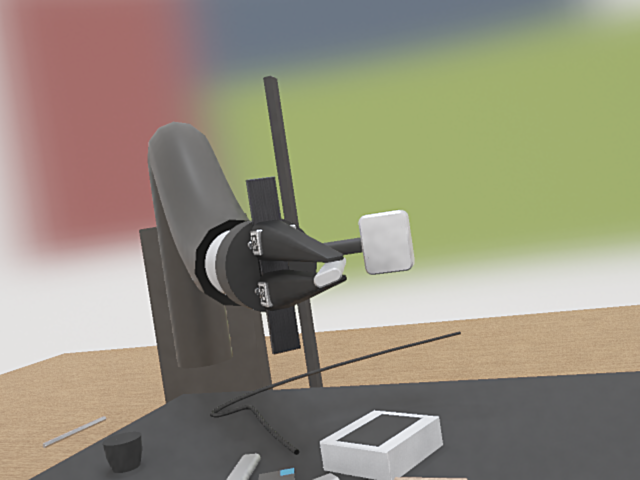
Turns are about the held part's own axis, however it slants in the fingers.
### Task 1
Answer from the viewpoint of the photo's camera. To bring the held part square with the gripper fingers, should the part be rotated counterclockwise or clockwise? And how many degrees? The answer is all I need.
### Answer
Clockwise, 14°

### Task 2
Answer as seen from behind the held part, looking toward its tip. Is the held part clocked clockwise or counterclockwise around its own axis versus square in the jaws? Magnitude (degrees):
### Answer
Clockwise, 14°

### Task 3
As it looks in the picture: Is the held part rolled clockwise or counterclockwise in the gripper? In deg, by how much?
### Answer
Counterclockwise, 14°
